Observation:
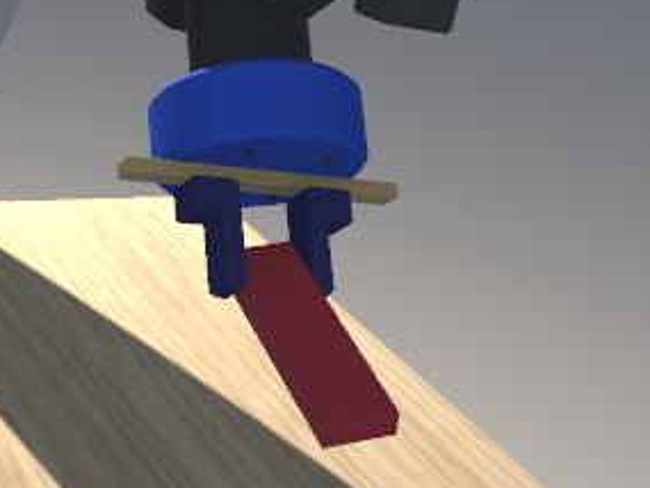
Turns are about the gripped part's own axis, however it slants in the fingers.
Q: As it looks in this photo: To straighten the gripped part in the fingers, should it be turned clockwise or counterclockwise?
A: Clockwise
